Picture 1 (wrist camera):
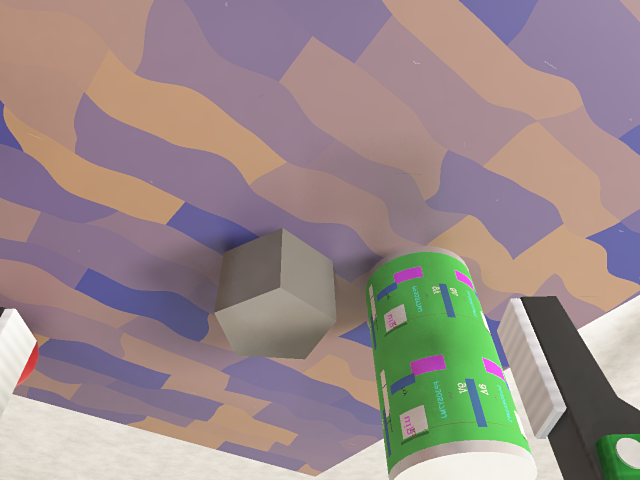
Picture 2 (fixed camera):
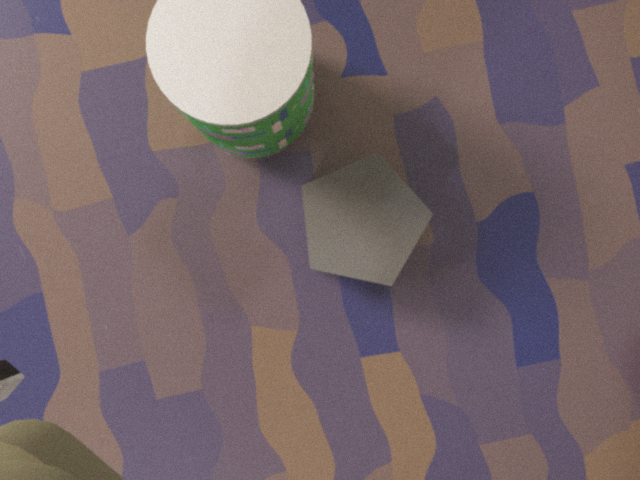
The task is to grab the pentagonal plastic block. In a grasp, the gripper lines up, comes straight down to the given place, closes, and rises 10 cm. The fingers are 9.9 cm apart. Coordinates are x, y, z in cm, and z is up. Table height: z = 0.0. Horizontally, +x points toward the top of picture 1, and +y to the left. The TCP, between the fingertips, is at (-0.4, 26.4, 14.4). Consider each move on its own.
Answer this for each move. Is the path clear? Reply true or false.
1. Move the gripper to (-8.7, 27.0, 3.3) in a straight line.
true
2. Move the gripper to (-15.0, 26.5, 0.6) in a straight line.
false
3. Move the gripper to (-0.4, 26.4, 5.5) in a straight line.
true
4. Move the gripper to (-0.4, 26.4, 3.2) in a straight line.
true
